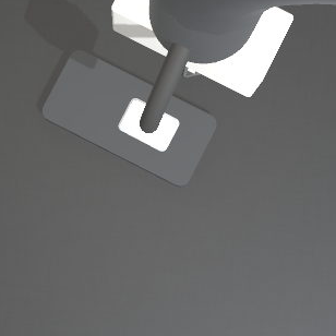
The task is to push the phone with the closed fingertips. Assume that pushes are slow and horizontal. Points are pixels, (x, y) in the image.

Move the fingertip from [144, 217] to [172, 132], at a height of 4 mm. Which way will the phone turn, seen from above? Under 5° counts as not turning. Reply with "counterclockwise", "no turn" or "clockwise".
counterclockwise
